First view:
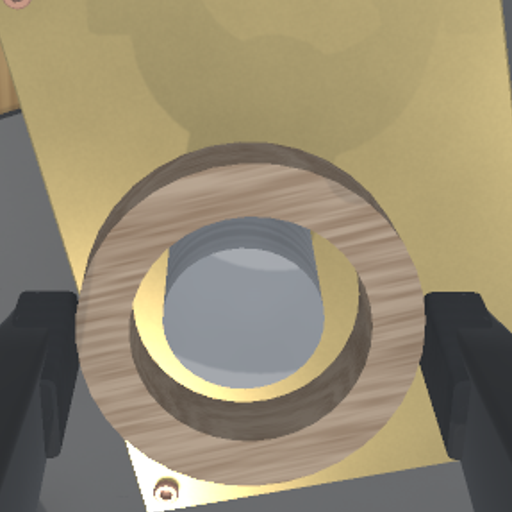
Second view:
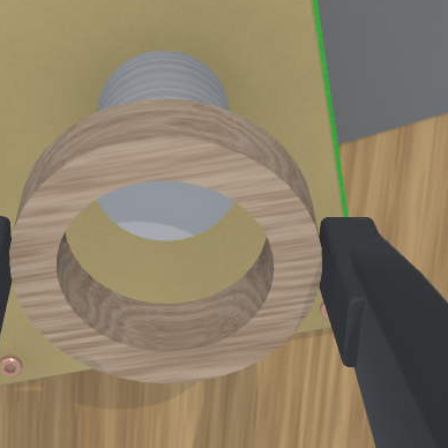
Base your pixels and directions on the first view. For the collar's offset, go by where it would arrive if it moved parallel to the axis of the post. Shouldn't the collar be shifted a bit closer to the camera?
No
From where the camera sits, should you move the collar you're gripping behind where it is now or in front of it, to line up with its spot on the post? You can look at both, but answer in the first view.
Behind
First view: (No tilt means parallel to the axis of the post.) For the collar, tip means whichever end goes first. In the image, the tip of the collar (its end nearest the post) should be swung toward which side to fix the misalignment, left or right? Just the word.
right
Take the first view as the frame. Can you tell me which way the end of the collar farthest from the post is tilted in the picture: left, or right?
Right
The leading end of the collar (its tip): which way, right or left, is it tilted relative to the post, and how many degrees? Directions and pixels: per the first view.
Left, 2°
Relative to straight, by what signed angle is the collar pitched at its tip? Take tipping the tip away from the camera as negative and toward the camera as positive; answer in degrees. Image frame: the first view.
-7°
